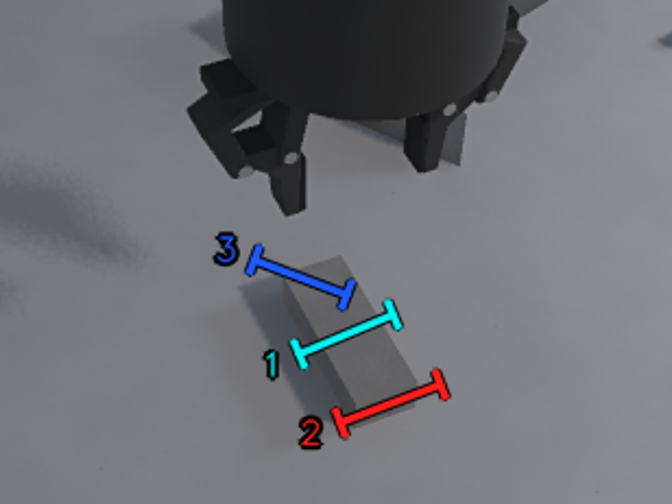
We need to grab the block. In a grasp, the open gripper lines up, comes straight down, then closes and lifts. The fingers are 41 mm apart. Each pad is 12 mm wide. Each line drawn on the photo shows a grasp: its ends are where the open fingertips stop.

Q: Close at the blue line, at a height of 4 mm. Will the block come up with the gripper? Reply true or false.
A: false
